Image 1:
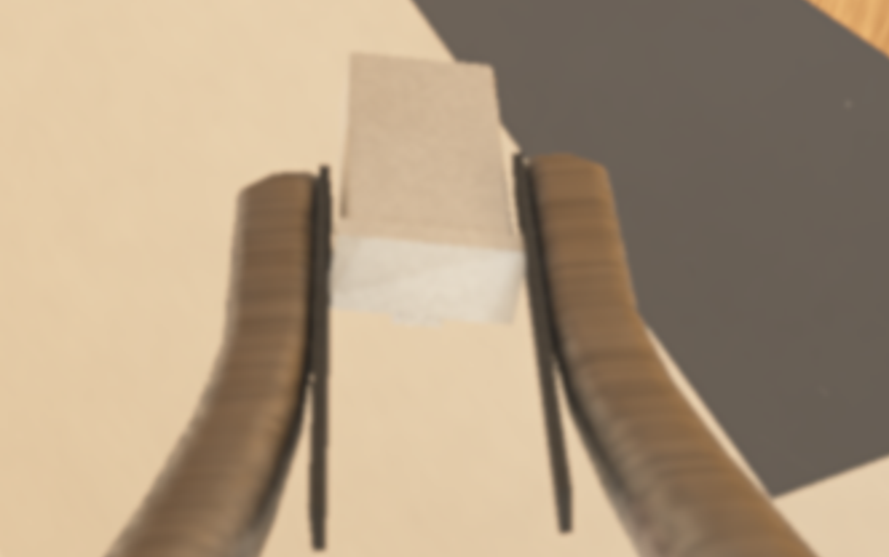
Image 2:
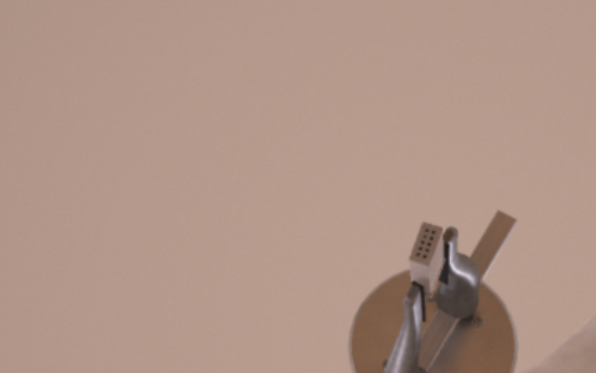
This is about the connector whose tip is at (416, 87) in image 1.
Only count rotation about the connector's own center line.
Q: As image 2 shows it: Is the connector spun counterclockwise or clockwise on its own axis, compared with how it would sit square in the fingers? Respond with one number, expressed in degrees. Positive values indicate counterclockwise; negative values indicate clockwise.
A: 11
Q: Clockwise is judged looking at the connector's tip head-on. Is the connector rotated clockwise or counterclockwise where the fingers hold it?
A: counterclockwise
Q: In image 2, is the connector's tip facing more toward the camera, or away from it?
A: toward
